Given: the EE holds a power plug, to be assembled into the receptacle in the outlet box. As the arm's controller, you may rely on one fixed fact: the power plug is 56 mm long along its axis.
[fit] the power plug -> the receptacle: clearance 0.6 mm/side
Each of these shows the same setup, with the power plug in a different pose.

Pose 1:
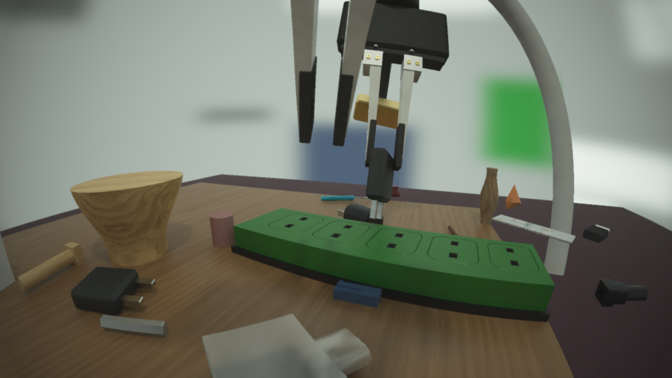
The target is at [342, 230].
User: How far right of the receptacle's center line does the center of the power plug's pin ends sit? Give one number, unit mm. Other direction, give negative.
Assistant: 27.1
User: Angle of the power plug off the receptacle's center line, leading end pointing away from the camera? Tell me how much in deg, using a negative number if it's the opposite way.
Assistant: -16
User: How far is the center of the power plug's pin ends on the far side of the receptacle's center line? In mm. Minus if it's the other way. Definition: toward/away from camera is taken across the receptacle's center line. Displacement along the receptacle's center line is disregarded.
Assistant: 14.6

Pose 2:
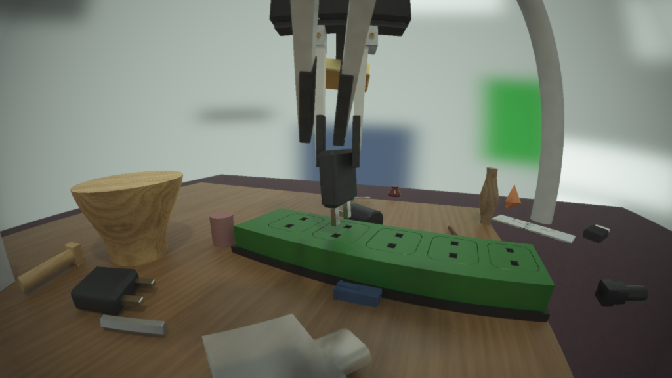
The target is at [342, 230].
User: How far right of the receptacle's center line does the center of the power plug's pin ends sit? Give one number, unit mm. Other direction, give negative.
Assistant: -0.4
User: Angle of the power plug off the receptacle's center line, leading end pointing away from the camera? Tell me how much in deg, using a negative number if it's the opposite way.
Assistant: -2

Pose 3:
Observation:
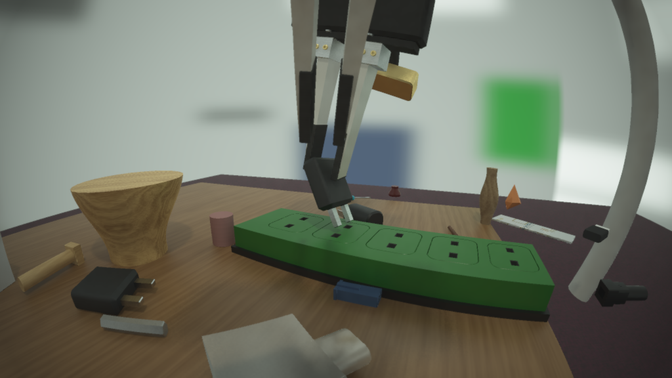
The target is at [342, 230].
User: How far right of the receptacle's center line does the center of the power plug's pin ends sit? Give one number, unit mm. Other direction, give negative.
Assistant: 1.6
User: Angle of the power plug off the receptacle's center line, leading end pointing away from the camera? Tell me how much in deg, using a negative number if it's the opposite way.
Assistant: -17

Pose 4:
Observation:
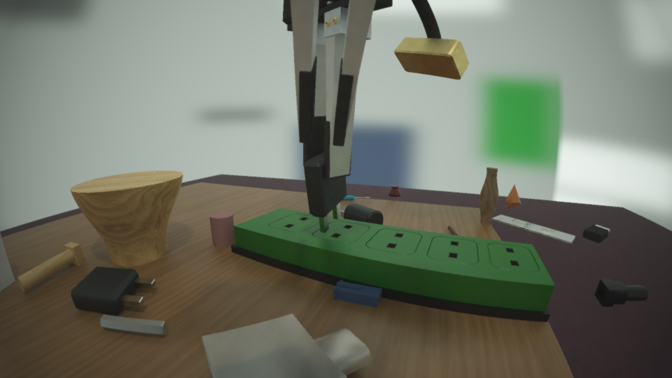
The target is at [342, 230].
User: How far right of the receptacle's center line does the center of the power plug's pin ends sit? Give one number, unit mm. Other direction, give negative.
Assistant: -8.6
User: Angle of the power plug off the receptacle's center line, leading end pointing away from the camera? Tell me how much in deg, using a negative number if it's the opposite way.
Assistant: 10

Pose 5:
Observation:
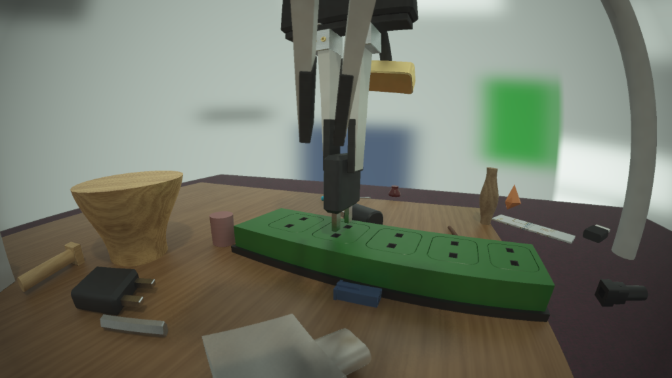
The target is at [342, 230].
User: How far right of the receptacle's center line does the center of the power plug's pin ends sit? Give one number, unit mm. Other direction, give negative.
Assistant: 0.0
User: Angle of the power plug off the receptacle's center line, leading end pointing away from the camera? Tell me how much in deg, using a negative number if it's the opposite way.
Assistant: 0

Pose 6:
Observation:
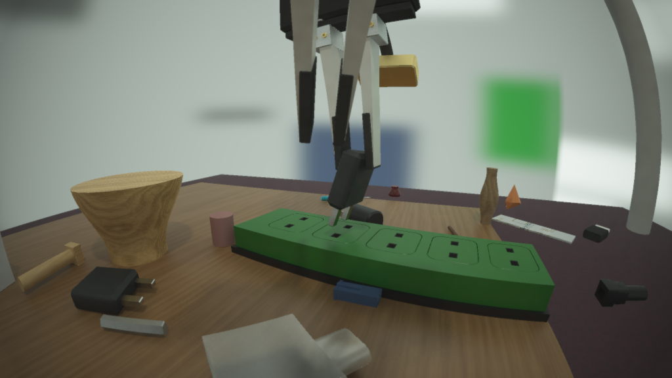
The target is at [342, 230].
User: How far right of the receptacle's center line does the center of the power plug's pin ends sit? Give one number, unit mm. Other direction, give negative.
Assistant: -2.9
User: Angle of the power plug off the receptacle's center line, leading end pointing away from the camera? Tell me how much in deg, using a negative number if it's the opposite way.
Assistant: 3

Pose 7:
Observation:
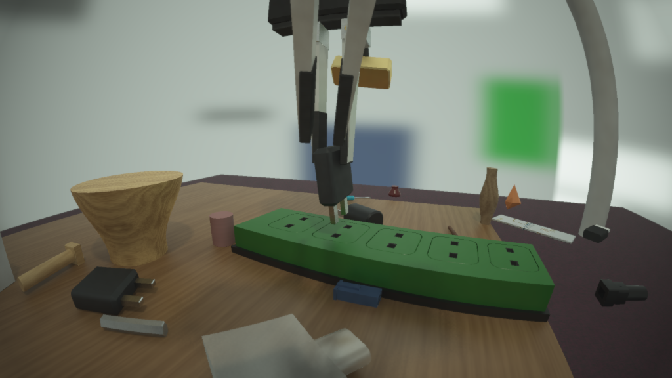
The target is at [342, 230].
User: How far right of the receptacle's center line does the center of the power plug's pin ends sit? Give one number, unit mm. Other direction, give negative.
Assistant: -1.8
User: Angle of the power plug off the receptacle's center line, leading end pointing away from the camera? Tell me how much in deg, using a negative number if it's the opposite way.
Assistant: 1

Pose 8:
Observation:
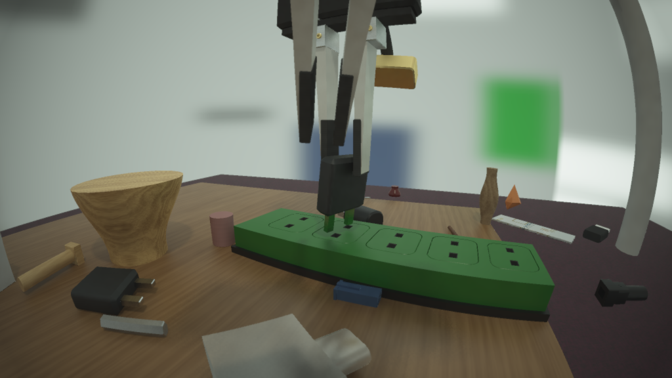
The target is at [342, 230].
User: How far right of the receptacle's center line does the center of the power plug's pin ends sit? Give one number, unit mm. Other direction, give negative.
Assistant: -2.8
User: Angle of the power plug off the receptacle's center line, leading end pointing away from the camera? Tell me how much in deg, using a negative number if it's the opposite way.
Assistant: 6
